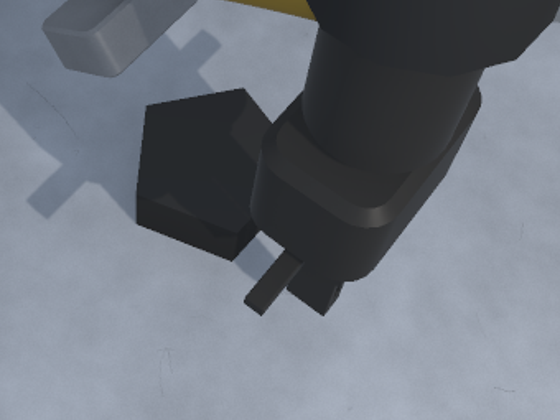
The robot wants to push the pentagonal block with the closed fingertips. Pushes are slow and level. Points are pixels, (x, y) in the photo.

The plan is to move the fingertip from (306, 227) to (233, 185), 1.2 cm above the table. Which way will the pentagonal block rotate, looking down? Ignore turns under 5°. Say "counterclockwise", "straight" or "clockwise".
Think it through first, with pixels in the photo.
In the photo, it goes mostly left.
The center of mass is at (211, 170).
The push's line passes through the center of mass.
Pushing left, through the center of mass, slides it with almost no turn.
Answer: straight
